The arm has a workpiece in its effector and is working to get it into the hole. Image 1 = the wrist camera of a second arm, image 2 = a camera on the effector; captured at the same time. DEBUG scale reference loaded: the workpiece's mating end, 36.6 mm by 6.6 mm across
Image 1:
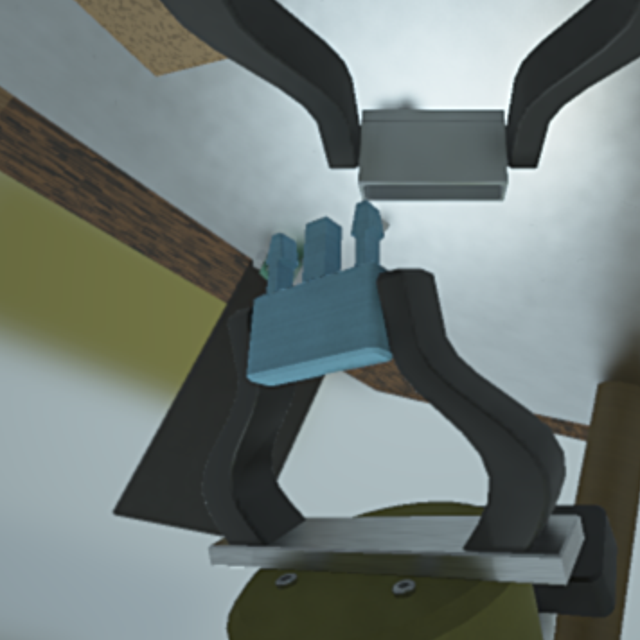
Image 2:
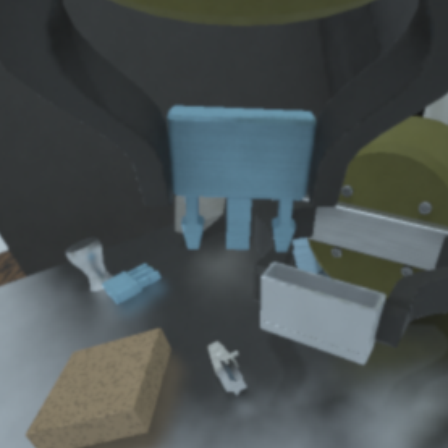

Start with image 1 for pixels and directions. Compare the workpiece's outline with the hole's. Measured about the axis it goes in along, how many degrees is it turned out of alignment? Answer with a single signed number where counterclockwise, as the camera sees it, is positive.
+29 degrees

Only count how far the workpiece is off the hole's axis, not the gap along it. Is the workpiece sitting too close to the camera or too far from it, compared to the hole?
Too far

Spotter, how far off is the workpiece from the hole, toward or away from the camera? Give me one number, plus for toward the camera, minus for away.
-6.4 mm

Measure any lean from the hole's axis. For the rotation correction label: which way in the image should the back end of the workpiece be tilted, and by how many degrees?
Left, 2°

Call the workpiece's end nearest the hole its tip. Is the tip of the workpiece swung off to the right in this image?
No.

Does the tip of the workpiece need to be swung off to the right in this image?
Yes.

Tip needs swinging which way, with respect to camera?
Toward the camera.

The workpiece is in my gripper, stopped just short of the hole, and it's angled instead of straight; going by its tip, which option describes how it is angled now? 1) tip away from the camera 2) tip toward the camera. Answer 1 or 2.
1

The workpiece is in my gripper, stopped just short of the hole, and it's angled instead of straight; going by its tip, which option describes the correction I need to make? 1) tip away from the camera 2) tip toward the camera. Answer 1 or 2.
2

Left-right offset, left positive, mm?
29.3 mm
